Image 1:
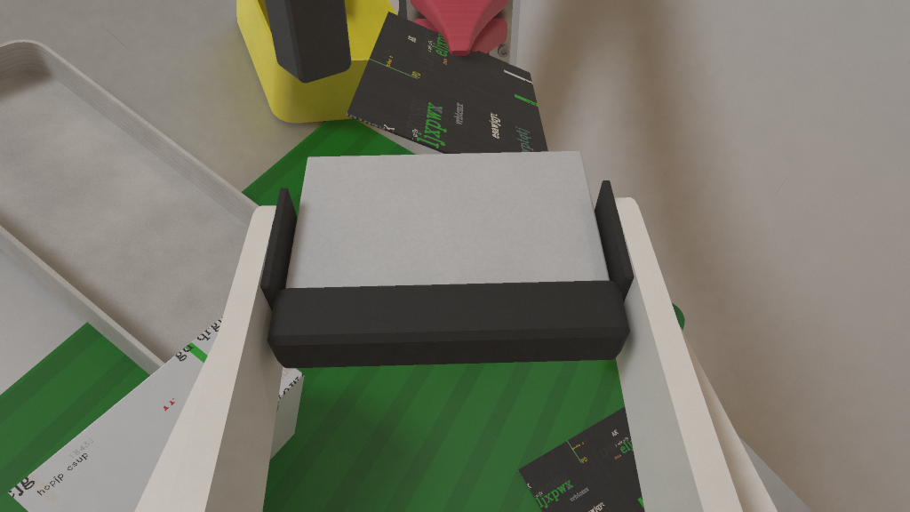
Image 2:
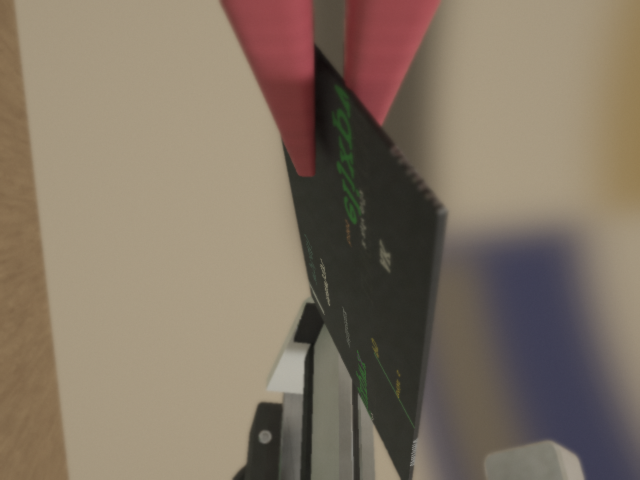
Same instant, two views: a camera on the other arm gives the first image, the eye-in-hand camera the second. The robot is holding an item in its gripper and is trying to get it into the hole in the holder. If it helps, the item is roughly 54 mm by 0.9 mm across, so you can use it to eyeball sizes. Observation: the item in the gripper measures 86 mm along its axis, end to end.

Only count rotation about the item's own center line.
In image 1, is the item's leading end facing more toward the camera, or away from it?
toward
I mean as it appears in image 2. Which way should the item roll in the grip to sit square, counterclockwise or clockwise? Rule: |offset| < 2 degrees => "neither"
clockwise
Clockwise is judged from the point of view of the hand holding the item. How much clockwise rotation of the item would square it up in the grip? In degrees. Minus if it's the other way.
+23.1
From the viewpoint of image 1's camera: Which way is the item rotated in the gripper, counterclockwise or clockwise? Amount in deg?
clockwise, 23.1 degrees
